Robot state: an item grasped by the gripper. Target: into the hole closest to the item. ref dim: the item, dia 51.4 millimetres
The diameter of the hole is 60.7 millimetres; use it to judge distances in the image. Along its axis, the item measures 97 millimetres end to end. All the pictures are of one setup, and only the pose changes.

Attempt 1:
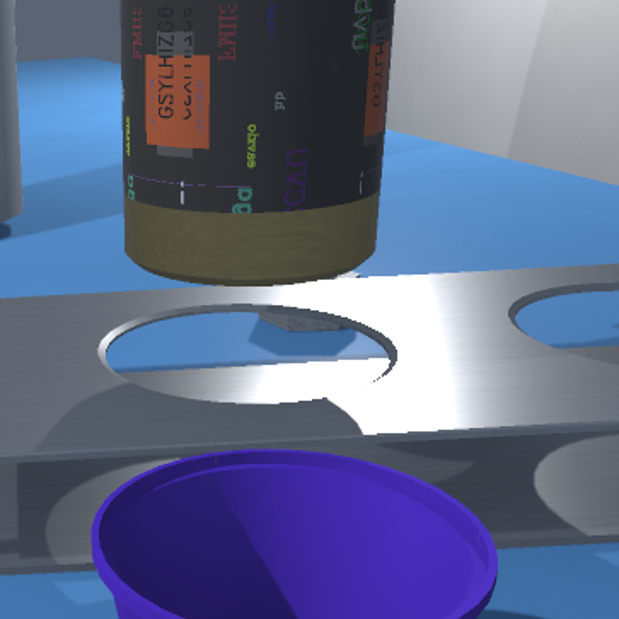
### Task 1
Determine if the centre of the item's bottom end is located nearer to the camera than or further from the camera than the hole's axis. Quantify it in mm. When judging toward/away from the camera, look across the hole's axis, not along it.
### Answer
0.0 mm

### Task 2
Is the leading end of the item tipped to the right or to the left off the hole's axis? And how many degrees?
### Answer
0°
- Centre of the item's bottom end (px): (246, 254)
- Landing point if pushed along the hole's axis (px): (244, 347)

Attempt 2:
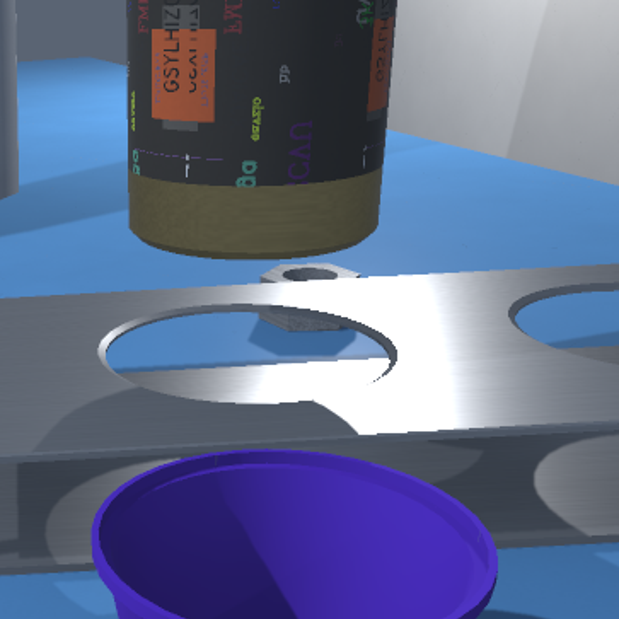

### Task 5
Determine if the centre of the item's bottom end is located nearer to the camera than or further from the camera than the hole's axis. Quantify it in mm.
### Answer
Further, 3.6 mm

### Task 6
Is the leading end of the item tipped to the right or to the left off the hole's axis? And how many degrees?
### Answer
0°
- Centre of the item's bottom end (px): (249, 231)
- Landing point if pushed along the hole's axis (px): (246, 341)

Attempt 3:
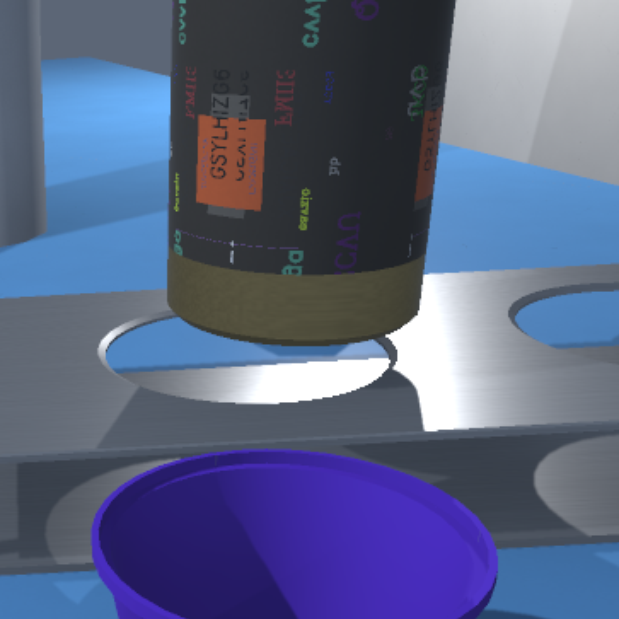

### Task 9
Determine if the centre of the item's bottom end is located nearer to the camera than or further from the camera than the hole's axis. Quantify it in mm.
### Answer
Nearer, 2.1 mm

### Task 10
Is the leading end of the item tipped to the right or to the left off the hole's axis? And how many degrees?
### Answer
Left, 1°
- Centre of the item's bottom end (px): (289, 309)
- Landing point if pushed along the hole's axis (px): (287, 351)

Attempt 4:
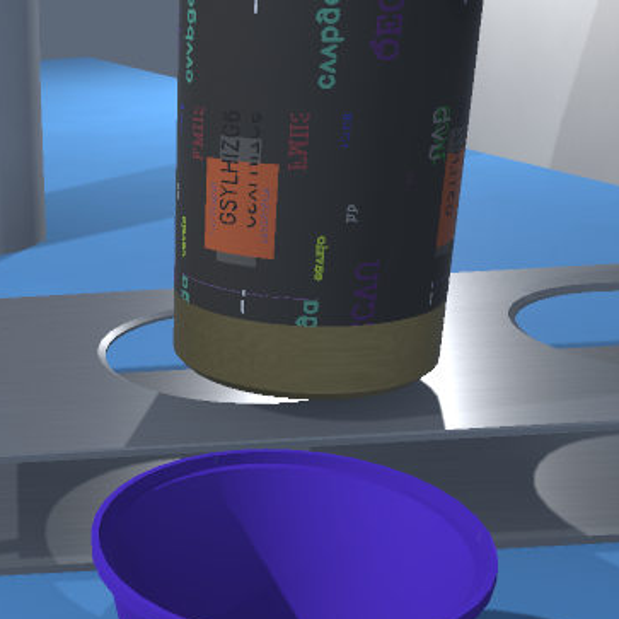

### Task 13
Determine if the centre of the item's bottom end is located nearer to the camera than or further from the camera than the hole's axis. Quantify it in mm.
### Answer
Nearer, 15.5 mm

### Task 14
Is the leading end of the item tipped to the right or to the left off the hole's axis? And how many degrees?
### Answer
Left, 1°
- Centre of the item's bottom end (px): (301, 355)
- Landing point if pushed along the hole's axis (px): (300, 374)

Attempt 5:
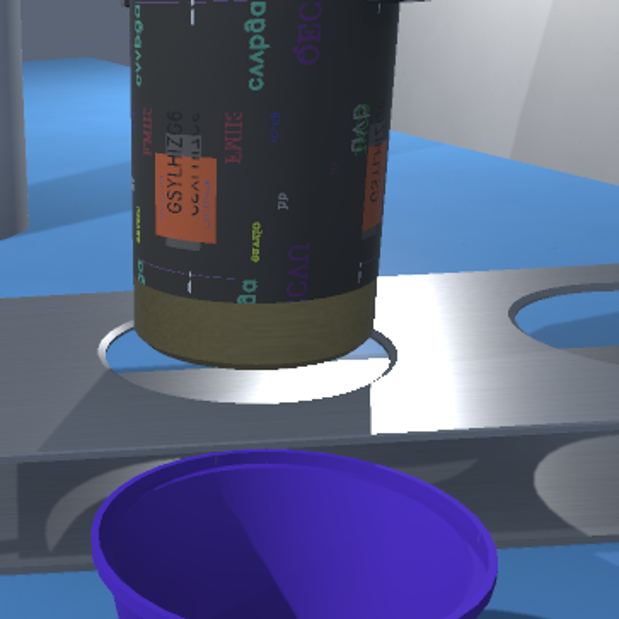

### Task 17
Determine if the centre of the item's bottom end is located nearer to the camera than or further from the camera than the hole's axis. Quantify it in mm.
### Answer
Further, 3.9 mm

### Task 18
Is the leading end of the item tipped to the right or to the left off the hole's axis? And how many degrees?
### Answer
0°
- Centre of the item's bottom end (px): (250, 332)
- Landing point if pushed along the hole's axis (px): (250, 341)

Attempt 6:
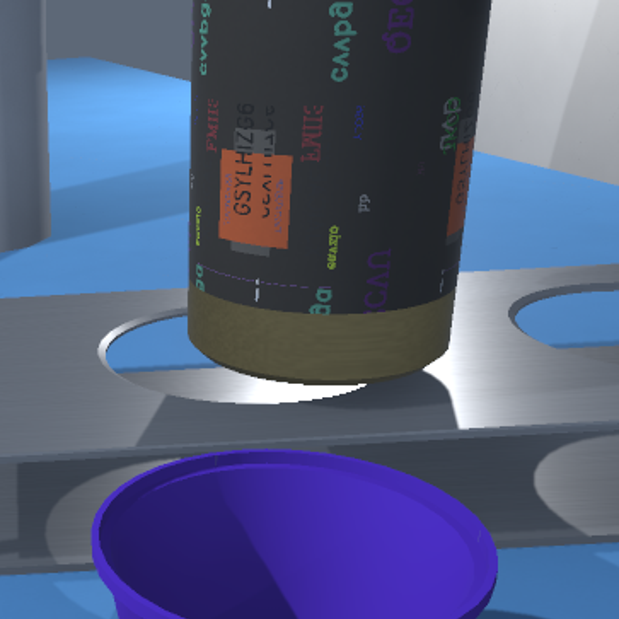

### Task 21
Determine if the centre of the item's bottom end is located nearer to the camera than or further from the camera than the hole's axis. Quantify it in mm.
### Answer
Nearer, 9.9 mm

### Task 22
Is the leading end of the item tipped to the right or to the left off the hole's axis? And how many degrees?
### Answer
Left, 1°
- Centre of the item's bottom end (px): (314, 342)
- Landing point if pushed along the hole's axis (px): (312, 365)

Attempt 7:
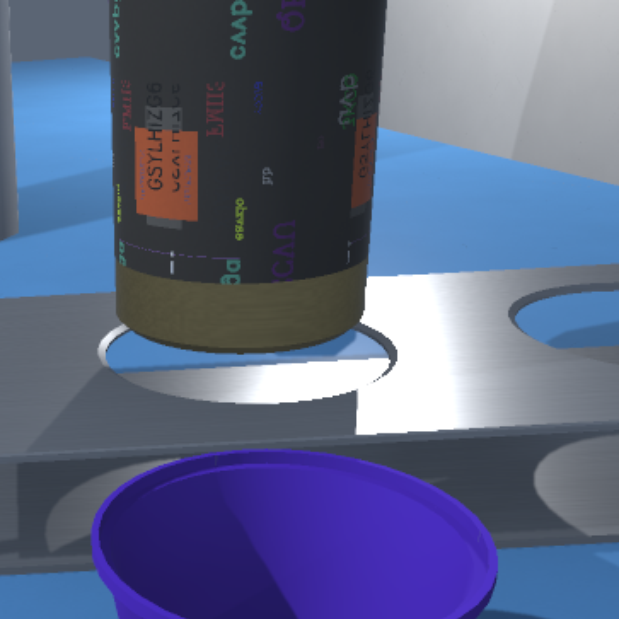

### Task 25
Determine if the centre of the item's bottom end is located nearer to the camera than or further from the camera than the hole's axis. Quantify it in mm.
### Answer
Nearer, 3.6 mm

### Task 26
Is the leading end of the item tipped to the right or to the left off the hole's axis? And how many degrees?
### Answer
0°
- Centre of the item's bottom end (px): (237, 316)
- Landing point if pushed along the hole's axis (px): (236, 352)

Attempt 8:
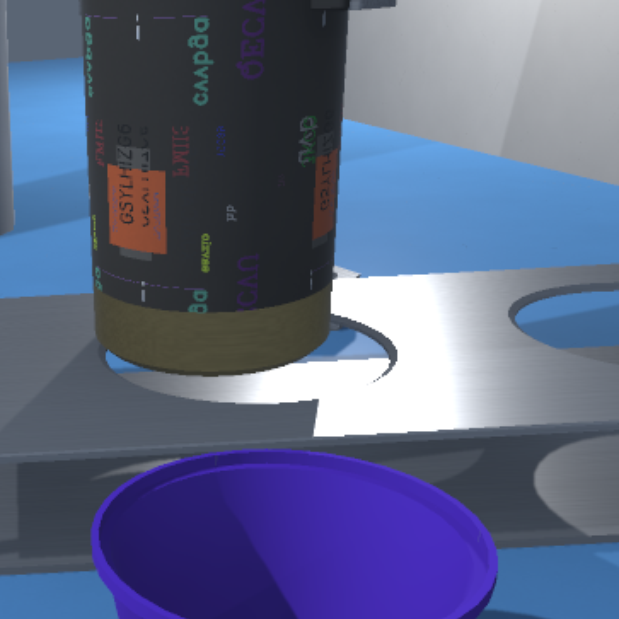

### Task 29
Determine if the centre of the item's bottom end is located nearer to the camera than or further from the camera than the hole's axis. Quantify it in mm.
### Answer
Further, 5.1 mm

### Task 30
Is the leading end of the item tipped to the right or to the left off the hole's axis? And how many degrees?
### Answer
0°
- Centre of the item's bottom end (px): (210, 334)
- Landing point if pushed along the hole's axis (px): (210, 339)
